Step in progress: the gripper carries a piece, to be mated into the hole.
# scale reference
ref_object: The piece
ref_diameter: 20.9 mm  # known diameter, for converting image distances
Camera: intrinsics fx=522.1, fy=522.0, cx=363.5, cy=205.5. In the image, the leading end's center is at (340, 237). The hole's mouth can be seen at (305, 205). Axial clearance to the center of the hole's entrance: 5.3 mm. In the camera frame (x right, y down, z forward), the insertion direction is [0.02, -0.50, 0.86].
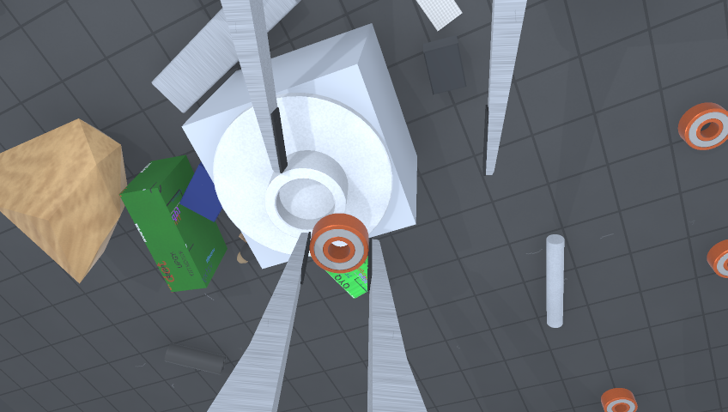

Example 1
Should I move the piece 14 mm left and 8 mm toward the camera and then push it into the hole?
Yes. It's already straight, so go ahead.
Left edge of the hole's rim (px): (275, 201)
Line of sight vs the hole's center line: 31°
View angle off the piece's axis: 34°
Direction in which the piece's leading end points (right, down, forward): [0.02, -0.50, 0.86]
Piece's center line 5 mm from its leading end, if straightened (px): (339, 245)
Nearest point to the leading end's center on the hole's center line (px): (303, 213)
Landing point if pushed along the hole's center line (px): (341, 229)
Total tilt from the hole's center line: 0°
